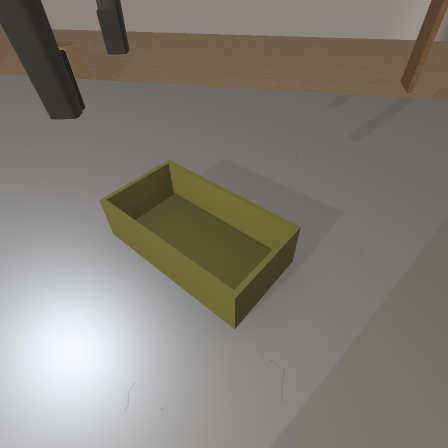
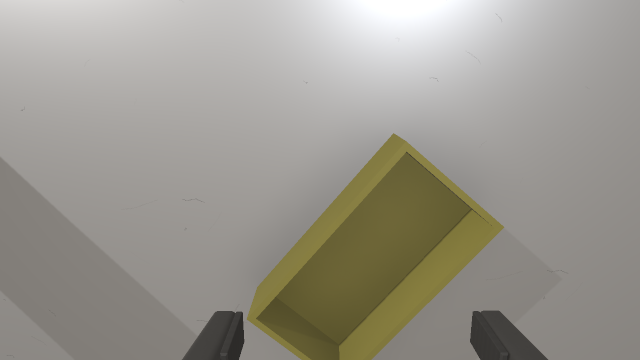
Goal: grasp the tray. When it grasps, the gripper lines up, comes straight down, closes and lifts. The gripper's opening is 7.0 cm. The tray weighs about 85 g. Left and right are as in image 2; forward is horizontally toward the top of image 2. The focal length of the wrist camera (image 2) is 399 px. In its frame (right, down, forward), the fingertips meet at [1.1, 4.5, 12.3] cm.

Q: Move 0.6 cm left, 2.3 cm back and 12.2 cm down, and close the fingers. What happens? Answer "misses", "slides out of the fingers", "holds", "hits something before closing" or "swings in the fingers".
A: holds
